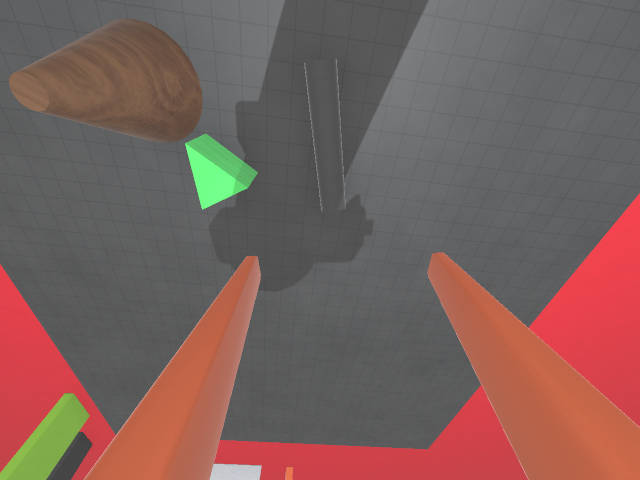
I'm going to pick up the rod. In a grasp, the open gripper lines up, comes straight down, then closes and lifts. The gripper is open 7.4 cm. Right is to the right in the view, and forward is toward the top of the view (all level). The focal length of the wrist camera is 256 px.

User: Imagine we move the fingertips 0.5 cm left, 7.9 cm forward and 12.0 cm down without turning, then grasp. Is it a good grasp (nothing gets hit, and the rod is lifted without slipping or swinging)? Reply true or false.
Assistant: true

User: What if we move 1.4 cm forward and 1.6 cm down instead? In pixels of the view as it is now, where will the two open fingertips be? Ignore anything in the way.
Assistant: (262, 219) and (423, 216)

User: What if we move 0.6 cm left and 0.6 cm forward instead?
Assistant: (243, 255) and (419, 252)

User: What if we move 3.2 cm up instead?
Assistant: (240, 326) and (465, 322)

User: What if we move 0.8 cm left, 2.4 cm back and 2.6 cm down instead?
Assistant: (258, 271) and (388, 269)
